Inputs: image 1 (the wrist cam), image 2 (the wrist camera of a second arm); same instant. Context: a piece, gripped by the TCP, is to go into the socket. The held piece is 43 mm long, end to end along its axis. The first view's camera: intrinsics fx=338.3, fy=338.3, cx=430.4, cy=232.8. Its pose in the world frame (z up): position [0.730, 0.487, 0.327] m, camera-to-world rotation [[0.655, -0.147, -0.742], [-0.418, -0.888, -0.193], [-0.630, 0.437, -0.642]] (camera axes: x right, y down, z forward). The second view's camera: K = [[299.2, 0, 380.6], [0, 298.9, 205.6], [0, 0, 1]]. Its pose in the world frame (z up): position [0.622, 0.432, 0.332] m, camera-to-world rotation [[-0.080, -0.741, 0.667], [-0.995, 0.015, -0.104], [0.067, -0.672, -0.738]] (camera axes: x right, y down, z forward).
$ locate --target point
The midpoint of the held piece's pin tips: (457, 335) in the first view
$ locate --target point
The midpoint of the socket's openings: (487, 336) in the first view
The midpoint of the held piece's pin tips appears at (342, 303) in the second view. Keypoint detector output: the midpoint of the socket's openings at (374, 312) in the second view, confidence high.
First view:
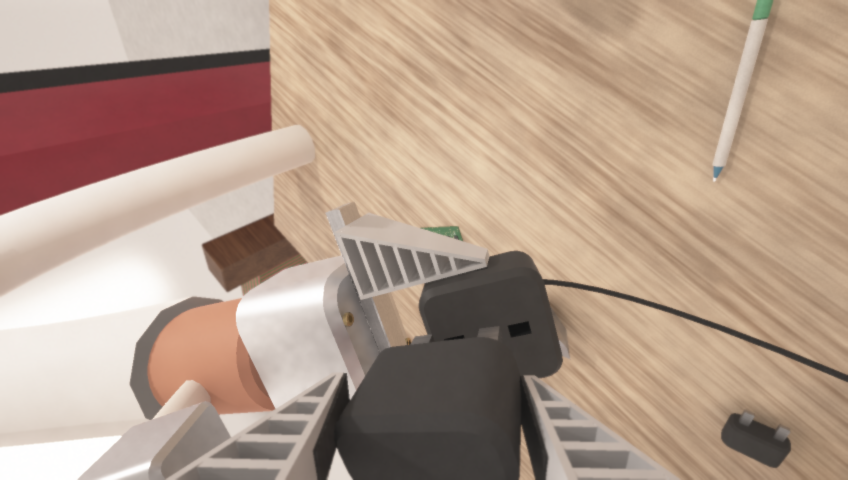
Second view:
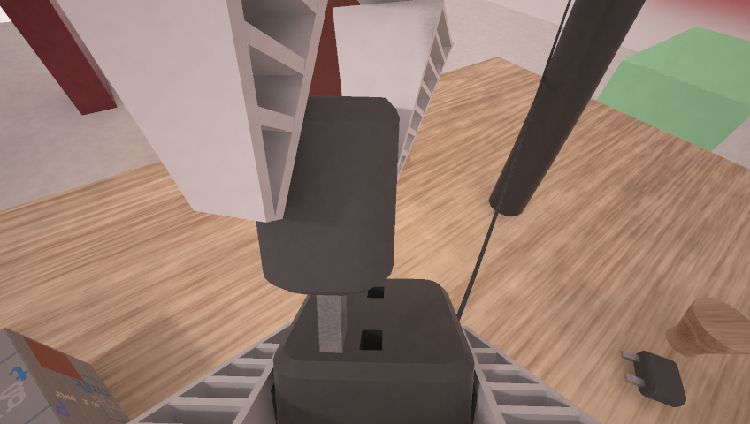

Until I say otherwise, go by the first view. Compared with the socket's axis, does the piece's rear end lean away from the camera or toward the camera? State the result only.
Away
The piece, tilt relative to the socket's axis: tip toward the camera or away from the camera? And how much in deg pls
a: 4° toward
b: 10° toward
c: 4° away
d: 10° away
a
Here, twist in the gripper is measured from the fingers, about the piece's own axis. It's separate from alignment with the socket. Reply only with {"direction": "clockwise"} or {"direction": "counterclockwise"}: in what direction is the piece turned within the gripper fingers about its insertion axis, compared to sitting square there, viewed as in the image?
{"direction": "counterclockwise"}
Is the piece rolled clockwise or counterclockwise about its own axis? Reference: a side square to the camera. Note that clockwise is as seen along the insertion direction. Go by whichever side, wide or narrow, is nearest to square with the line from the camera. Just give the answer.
Counterclockwise
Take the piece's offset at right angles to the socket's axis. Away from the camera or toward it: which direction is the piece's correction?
Away from the camera.
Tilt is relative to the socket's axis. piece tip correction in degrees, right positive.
-9
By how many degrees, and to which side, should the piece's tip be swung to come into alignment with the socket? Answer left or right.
9 degrees, left
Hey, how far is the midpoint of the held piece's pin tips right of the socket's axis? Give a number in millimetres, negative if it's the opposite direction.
-9.6
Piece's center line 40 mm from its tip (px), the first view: (420, 449)
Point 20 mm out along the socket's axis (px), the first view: (490, 375)
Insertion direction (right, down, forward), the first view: [0.11, -0.26, 0.96]
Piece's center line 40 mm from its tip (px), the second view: (337, 117)
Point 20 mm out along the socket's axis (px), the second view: (374, 236)
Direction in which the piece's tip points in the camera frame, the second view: [-0.02, 0.94, 0.35]
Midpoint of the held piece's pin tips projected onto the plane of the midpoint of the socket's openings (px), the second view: (343, 331)
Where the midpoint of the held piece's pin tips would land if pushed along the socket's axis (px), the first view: (458, 324)
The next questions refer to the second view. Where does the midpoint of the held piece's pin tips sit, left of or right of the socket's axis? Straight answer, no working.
Left
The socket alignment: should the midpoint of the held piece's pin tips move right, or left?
Right
